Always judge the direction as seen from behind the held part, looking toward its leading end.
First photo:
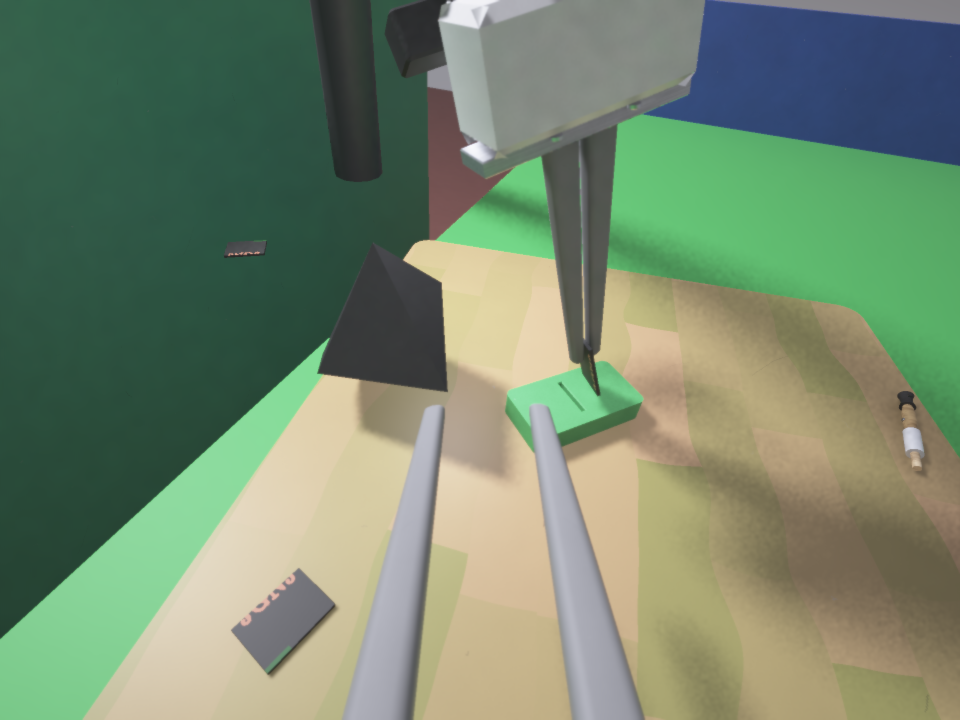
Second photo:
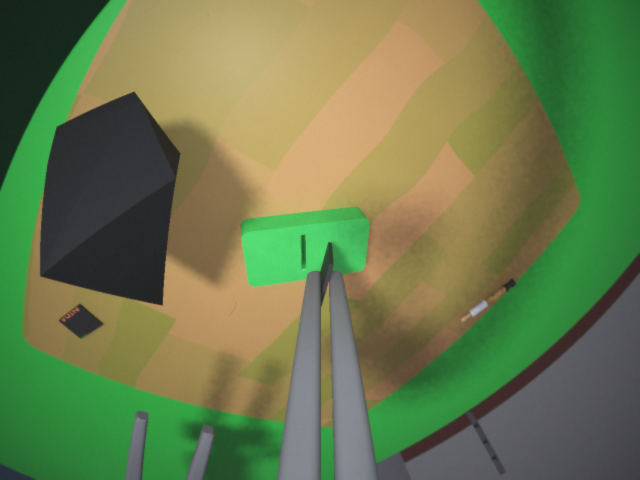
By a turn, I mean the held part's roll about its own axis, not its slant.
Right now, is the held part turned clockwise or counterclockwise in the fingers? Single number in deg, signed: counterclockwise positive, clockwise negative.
-15

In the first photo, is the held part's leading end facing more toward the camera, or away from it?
away

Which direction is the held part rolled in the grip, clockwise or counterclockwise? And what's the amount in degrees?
15 degrees clockwise
